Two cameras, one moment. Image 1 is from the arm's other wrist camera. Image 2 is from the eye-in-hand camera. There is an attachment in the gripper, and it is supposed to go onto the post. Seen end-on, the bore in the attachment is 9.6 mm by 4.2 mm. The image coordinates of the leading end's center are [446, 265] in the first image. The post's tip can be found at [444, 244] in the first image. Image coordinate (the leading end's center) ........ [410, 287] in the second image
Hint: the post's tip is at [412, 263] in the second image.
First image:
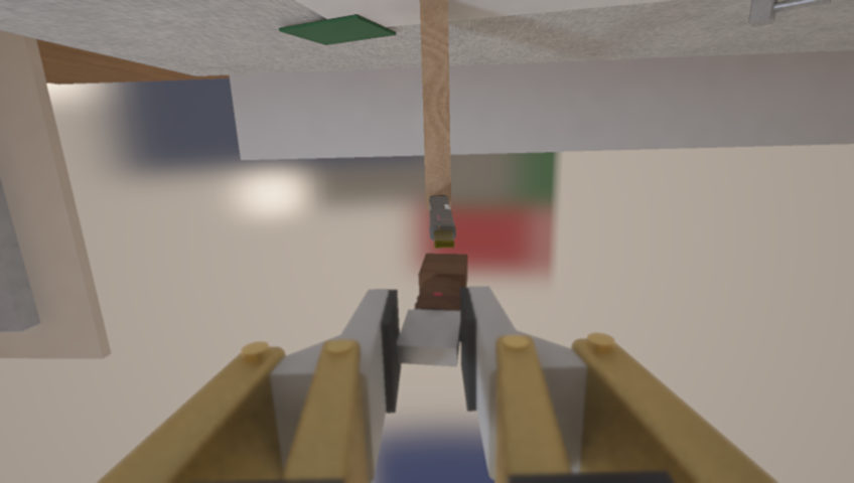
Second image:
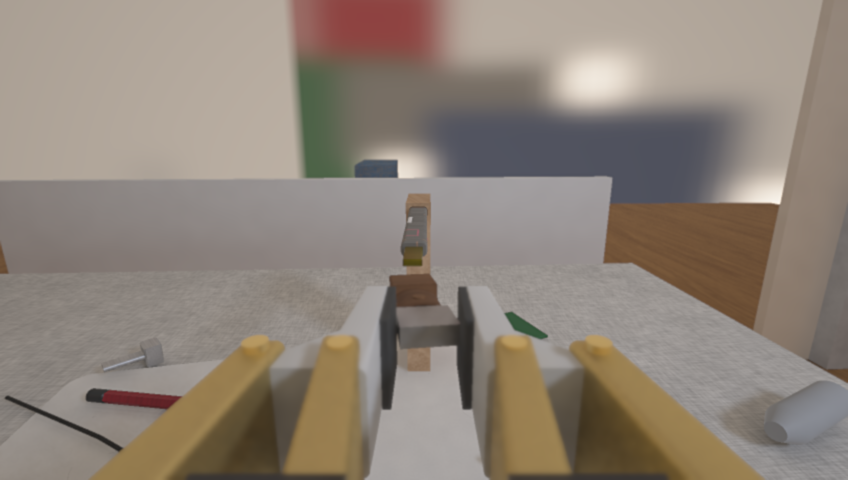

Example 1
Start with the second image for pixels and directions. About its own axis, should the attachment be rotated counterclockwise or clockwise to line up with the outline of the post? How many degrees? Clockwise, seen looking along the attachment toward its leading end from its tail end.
0.0 degrees

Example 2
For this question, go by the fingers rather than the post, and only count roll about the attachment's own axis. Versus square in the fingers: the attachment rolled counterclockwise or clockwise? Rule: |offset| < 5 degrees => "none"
none

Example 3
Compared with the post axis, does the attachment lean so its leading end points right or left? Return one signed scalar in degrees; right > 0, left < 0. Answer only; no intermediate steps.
-7.1

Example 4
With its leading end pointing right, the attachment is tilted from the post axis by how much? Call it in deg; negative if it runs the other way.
-7.1

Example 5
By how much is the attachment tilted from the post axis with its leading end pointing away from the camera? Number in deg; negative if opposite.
8.5

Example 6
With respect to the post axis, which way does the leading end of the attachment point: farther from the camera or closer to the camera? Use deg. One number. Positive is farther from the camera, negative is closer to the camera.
8.5

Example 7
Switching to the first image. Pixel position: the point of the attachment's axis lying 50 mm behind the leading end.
[427, 352]

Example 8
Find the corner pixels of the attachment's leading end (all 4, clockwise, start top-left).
[425, 252], [467, 253], [468, 278], [426, 277]

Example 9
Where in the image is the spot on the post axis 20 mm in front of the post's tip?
[446, 258]

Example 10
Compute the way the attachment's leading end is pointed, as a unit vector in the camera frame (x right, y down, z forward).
[0.14, -0.36, 0.92]

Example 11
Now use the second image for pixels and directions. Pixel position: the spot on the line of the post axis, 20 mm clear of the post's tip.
[410, 278]

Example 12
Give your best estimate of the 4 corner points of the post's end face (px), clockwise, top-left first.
[403, 260], [421, 260], [421, 265], [403, 265]

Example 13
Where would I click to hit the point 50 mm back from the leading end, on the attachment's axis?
[429, 334]

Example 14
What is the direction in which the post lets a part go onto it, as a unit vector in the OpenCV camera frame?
[0.00, -0.24, 0.97]

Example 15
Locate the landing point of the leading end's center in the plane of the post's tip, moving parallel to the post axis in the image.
[412, 263]

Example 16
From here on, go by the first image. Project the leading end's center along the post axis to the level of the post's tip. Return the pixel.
[444, 244]
